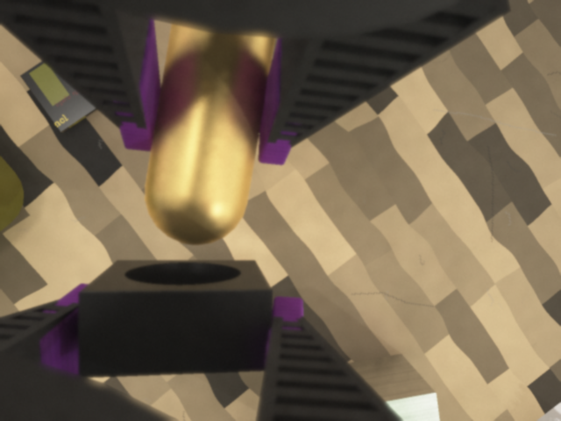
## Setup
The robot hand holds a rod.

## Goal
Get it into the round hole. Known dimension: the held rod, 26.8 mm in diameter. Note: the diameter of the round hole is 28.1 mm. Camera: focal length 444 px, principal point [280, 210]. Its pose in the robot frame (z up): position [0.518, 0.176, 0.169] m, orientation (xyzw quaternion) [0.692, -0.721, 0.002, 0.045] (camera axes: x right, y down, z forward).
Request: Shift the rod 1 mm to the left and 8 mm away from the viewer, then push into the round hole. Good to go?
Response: No. That move goes the wrong way. Swing the rod's tail end 8.4° to the left, pivoting on its tip. Shift the rod 1 mm to the left and 8 mm toward the viewer. Then slide it straight in.

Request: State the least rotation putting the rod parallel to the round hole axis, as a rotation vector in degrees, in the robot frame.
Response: [0, -1, 8]

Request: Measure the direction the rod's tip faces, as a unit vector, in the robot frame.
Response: [-0.98, 0.21, 0.02]

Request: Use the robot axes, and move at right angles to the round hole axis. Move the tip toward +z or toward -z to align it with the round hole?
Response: +z
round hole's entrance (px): [184, 272]
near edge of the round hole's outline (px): [183, 285]
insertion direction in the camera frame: [-0.03, 1.00, 0.06]
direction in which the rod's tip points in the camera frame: [-0.17, 0.98, 0.03]
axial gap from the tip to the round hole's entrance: 6 mm
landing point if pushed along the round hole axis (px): [188, 266]
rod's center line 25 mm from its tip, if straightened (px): [190, 148]
